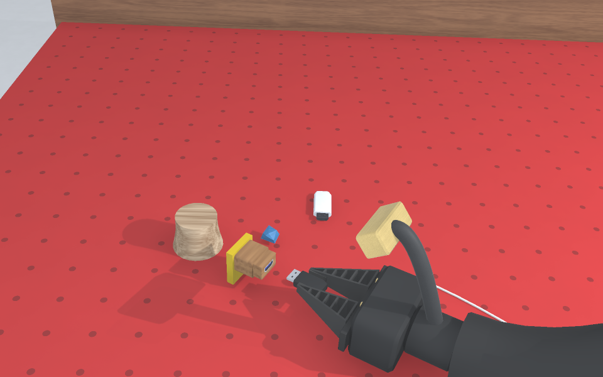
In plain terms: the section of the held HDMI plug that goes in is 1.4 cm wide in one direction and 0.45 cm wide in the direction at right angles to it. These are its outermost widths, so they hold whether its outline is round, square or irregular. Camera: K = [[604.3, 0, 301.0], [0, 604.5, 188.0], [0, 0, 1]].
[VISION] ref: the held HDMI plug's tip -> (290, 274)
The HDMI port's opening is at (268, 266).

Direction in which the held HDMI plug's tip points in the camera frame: [-0.84, -0.33, 0.43]

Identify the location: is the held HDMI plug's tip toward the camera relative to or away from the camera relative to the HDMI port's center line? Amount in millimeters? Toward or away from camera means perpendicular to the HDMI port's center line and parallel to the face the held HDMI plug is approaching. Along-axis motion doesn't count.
Hard to tell from this view: probably between 8.0 mm toward and 4.0 mm away. I'd look again from closer, or from another side.
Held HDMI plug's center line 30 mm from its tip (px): (316, 286)

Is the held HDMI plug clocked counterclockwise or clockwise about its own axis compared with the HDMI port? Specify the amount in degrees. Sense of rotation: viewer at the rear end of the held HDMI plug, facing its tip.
Can't tell exactly from this view: somewhere between 25.0° clockwise and 8.0° counterclockwise. A closer look or another angle would help.
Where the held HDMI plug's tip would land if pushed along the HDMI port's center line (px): (268, 265)
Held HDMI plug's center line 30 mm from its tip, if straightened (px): (317, 286)
